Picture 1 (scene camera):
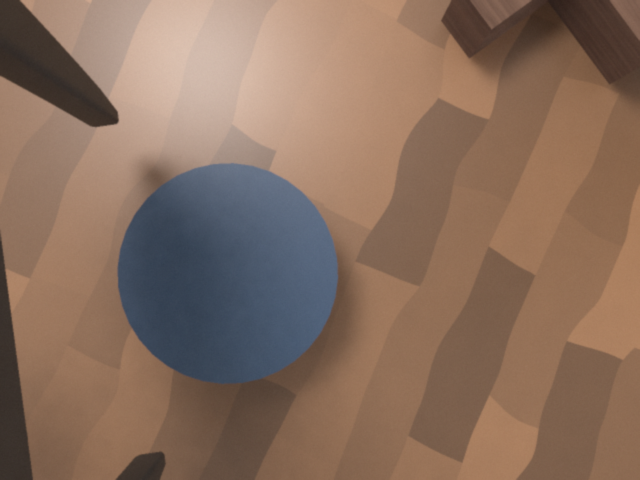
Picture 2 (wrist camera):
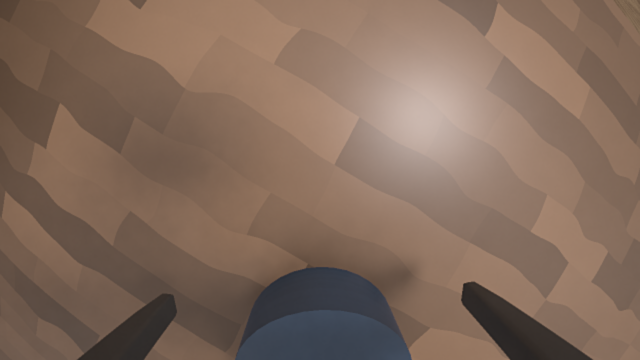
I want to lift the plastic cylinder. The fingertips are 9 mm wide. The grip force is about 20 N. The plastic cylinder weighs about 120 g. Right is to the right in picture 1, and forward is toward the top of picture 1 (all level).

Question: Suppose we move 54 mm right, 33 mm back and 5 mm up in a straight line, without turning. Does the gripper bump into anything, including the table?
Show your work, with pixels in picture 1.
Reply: Path of the gripper's tip: [128, 288] to [297, 398]
Height above the table: 32 mm to 36 mm
After 29 mm, a finger hits the plastic cylinder at [194, 170].
Answer: Yes
